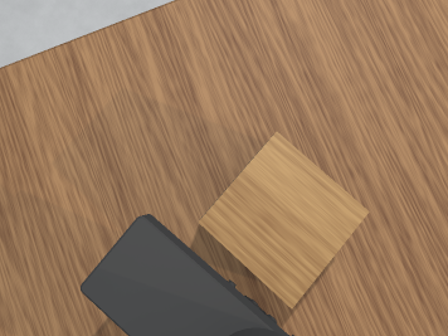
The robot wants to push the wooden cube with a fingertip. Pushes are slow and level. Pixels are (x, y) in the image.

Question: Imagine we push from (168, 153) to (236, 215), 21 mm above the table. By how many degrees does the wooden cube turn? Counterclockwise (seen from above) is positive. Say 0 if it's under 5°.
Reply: 13
